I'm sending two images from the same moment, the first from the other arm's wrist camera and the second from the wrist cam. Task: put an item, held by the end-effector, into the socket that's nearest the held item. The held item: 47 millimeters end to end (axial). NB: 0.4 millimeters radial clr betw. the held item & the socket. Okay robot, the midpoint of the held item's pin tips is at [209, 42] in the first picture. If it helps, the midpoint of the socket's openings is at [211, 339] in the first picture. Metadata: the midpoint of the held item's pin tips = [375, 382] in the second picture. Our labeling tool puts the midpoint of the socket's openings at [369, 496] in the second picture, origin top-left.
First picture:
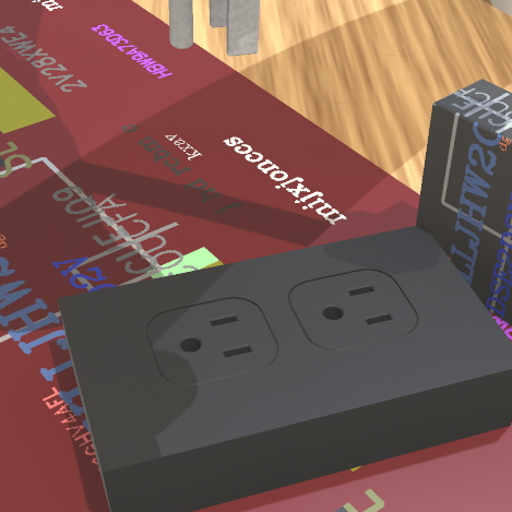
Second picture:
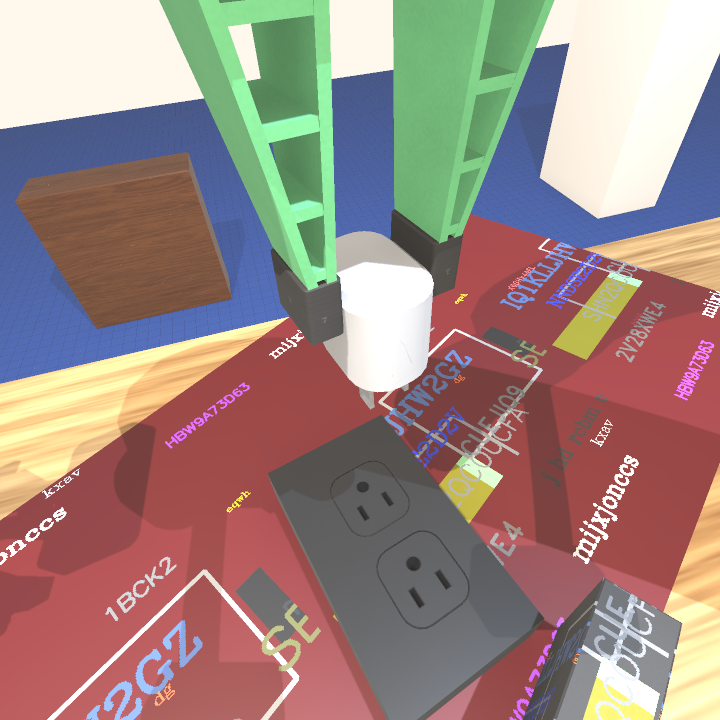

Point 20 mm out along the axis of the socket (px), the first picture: [207, 280]
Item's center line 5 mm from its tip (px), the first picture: [209, 18]
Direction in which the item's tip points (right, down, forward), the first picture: [-0.07, 0.68, 0.73]
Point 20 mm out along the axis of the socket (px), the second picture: [367, 473]
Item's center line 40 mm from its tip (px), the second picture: [369, 285]
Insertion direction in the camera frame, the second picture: [0.06, 0.70, 0.71]
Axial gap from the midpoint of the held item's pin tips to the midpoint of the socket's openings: 79.3 mm
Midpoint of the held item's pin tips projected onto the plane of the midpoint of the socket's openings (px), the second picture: [382, 499]
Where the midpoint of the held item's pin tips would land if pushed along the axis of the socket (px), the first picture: [224, 325]
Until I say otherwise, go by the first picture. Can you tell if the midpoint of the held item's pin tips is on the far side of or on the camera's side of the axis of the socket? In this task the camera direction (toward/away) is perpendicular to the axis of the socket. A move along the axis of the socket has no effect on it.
Far side
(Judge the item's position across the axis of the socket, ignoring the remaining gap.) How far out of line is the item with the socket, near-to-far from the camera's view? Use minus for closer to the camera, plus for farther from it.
+5.1 mm
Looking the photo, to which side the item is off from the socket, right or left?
Right
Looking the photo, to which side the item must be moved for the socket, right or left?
Left
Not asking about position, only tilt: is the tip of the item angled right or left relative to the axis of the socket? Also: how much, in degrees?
Left, 3 degrees
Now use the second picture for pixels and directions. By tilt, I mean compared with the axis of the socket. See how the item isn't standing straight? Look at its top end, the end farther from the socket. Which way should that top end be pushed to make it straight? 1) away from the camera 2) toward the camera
1
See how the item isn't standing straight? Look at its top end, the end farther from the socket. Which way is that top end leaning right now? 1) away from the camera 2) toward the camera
2
